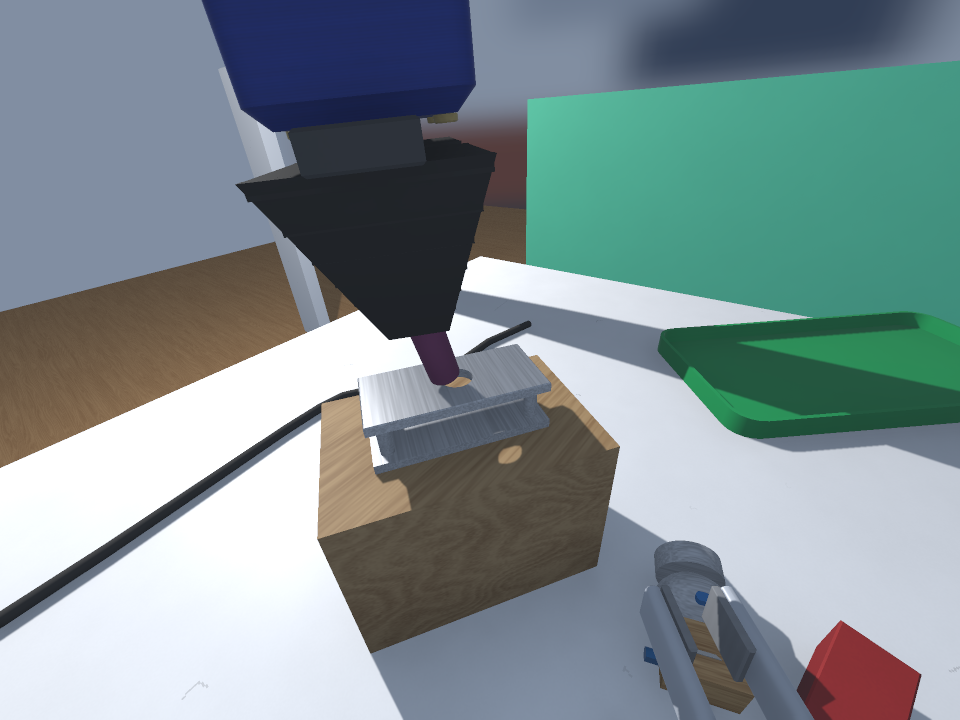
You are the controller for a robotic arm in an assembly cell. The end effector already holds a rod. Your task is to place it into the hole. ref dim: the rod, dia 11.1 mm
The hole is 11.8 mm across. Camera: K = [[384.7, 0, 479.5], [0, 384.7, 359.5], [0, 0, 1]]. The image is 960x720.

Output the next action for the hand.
Tilt the rod's rear end 11° right and 10° farther from the camera, pivoting on its tip. Shift the rod 3.9 mm right and 2.6 mm farther from the camera. Then slide it straight in.
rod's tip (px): (445, 376)
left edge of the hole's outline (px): (440, 379)
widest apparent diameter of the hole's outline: 32 px
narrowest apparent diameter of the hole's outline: 18 px
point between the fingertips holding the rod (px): (418, 319)
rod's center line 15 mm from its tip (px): (433, 346)
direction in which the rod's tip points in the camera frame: [0.22, 0.71, 0.68]
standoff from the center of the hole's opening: 2.7 mm
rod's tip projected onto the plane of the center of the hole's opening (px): (446, 383)
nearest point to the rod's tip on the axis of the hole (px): (456, 371)
